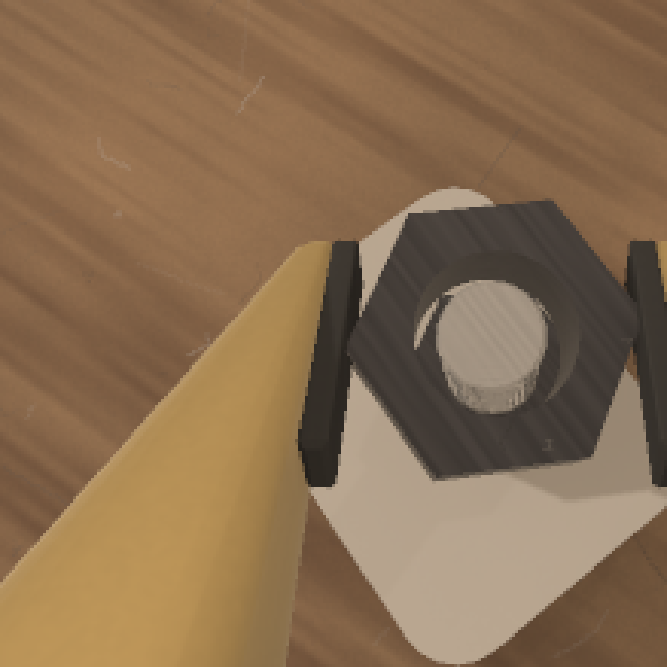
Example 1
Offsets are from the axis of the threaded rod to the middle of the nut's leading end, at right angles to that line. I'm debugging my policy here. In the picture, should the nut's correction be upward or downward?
Upward
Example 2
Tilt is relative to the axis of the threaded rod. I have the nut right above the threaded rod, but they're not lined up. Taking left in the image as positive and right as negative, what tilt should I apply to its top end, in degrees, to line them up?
4°
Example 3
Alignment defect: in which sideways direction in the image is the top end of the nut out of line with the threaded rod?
Right
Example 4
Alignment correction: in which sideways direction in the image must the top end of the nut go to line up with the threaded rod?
Left
